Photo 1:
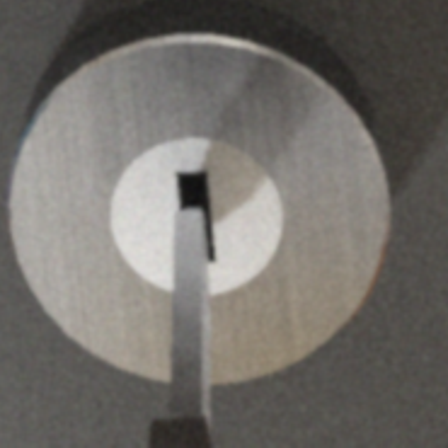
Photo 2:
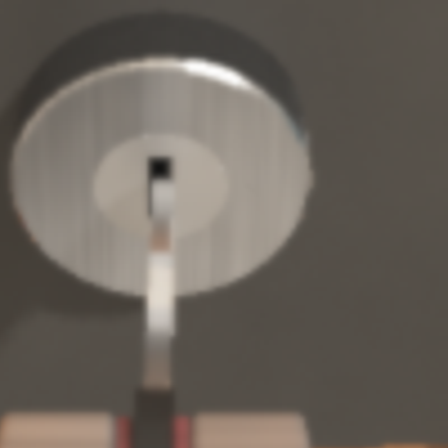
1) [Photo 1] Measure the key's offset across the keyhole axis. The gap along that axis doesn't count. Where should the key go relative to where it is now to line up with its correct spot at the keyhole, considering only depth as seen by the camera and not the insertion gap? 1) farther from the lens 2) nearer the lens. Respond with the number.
2
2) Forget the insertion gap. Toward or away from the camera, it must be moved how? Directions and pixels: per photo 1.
Toward the camera
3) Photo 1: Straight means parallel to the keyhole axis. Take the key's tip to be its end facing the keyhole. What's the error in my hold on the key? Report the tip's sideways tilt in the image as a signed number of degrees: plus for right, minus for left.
-2°
